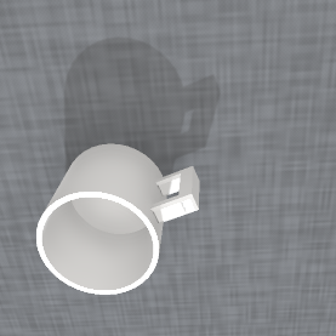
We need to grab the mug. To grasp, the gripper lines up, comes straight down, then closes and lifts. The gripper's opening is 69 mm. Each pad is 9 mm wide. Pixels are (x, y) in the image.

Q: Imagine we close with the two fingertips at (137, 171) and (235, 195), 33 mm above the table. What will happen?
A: A finger hits the mug on the way in.
